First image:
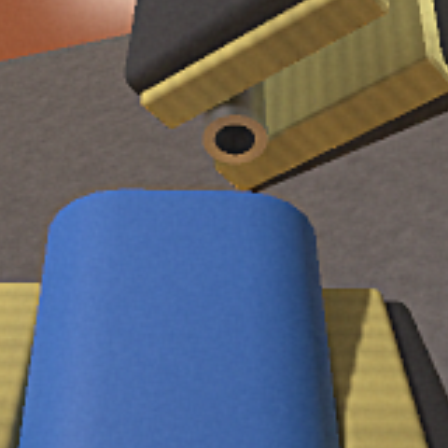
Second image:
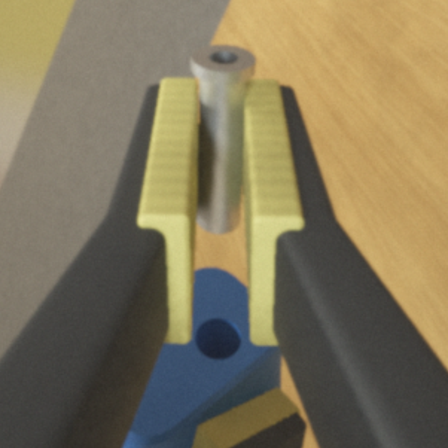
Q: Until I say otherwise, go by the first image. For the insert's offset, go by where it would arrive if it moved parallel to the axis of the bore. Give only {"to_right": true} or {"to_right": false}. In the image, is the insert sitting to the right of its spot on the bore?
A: {"to_right": true}
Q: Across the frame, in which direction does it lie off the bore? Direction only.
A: right
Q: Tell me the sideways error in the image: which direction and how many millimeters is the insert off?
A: Right, 2.3 mm
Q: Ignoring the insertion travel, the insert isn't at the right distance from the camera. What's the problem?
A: It's too close to the camera.
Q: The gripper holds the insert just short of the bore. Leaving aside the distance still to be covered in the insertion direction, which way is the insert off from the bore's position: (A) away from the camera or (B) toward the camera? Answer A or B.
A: B
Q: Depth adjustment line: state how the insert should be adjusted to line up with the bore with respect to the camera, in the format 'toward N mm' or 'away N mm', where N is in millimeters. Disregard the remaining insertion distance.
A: away 1.5 mm
